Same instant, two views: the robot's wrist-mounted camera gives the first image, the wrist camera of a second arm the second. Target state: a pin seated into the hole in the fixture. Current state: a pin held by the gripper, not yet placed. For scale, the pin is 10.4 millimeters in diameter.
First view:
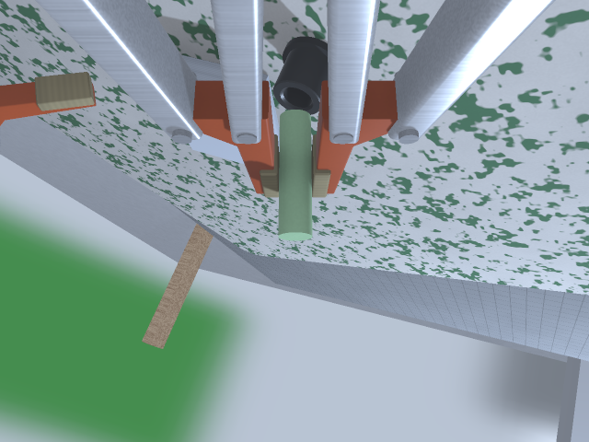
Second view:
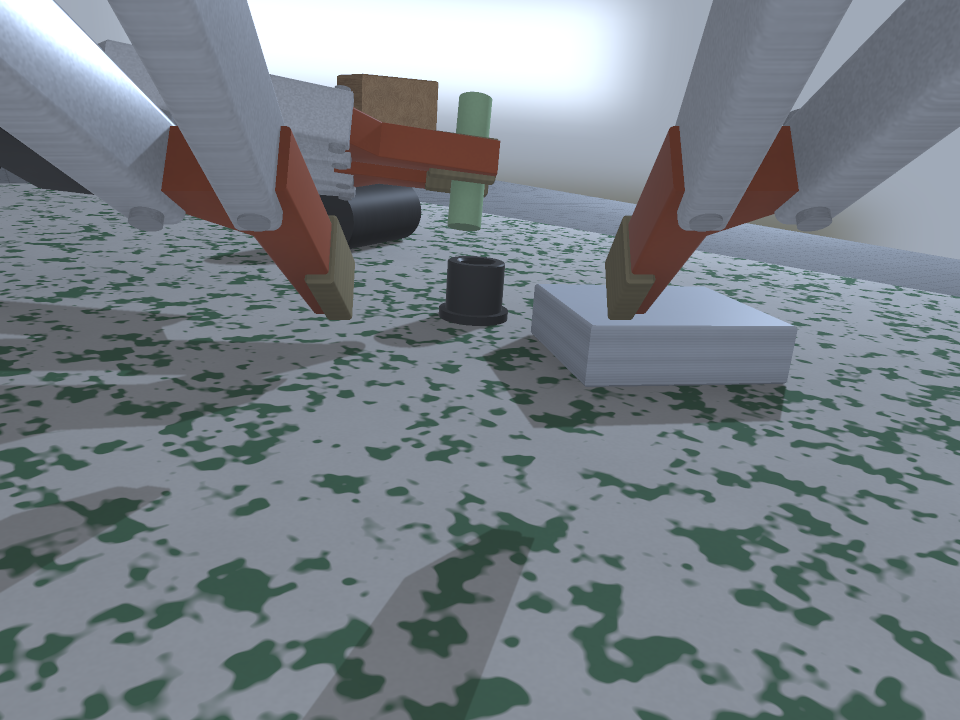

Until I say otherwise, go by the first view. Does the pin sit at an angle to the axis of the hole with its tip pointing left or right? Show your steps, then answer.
Tip at (295, 117)
30 mm back along its center line: (295, 203)
If it were straight, that would be at (262, 195)
The difference has a component of 33.2 px right
At about 3.22 px/mm, that's 33.2 / 3.22 = 10.3 mm
Its back end leans asin(10.3 / 30) = 20° that way, so its tip points left
Answer: Left
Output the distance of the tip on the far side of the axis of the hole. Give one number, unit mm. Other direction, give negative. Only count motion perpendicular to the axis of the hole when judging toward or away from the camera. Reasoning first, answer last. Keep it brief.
The first view: tip at (295, 117), hole at (296, 99)
The second view: tip at (463, 227), hole at (476, 260)
Let g be the gap along the axis, d the offset away from the first view's camera, and s the offset to the right in the first view
s ≈ 2.0 mm
In the first view it looks 5.5 mm out along the axis: 0.83 g + 0.56 d = 5.5
In the second view it looks -4.6 mm across the axis (right is positive): 1.0 d + 0.1 s = -4.6
Solving: g = 9.9 mm, d = -4.8 mm
Answer: -4.8
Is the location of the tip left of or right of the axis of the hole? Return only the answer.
Right
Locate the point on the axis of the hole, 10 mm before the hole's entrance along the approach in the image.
(286, 122)
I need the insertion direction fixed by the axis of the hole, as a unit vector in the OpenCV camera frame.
[0.34, -0.88, 0.33]
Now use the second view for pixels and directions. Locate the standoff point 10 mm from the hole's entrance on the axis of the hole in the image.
(478, 228)
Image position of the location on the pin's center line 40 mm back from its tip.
(475, 101)
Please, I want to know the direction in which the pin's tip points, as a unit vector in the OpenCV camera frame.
[-0.09, 1.00, -0.04]
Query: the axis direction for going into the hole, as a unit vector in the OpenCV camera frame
[-0.06, 0.95, 0.31]
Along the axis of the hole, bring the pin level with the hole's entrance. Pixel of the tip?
(462, 258)
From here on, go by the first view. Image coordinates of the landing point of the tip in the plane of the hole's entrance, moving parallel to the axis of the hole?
(305, 94)
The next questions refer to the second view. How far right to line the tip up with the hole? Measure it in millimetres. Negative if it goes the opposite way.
4.6
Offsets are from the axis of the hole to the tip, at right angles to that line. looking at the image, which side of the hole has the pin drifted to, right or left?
left
